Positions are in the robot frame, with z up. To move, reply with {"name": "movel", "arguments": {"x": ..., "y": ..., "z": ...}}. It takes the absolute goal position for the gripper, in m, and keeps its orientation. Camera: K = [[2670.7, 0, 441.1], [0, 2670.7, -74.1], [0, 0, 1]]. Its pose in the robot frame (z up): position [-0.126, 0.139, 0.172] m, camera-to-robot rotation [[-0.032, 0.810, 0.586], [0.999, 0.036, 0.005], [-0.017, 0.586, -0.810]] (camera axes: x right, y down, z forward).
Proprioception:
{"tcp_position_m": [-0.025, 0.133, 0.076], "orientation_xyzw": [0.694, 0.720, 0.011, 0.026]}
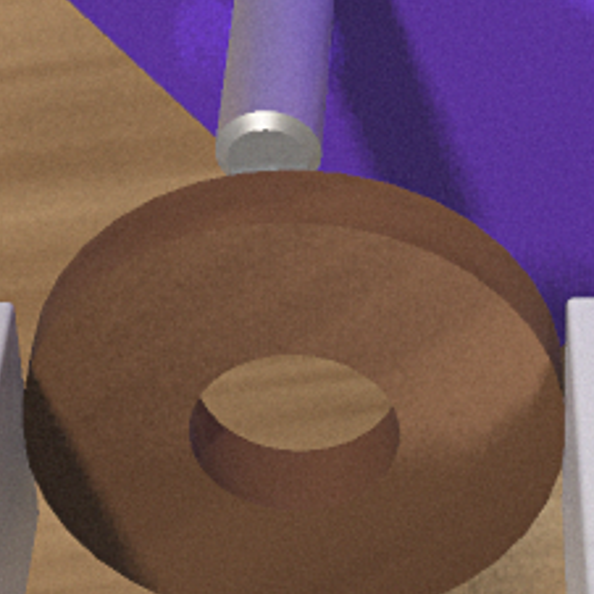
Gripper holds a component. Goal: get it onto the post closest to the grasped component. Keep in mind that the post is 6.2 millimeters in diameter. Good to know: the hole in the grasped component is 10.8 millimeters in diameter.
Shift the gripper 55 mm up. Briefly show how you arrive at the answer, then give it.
Now at [-0.025, 0.133, 0.076]
Move by [0.000, 0.000, 0.055]
x: -0.025 + 0.000 = -0.025
y: 0.133 + 0.000 = 0.133
z: 0.076 + 0.055 = 0.131
=> {"name": "movel", "arguments": {"x": -0.025, "y": 0.133, "z": 0.131}}

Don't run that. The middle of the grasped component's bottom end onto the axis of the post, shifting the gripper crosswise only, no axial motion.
{"name": "movel", "arguments": {"x": -0.025, "y": 0.130, "z": 0.076}}

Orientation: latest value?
[0.694, 0.720, 0.011, 0.026]
